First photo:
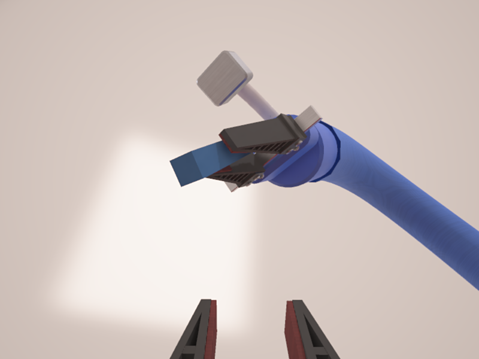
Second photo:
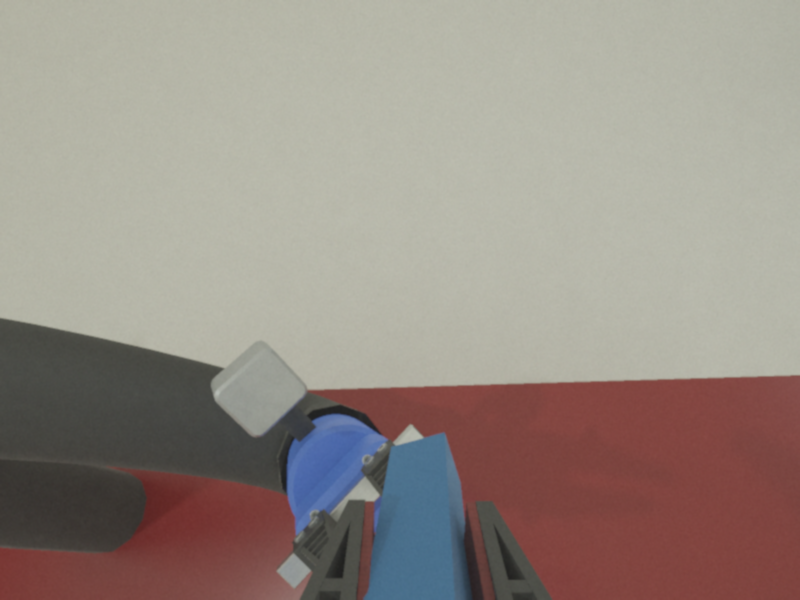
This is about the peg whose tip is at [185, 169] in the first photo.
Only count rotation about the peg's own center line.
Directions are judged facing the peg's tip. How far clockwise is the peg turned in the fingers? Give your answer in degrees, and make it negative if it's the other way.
18
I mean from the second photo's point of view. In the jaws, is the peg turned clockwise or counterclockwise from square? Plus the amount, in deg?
18° counterclockwise
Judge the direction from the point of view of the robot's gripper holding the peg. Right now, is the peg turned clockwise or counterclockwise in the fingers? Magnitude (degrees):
18° counterclockwise
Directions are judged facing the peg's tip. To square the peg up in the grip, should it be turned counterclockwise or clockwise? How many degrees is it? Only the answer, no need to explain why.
18° counterclockwise
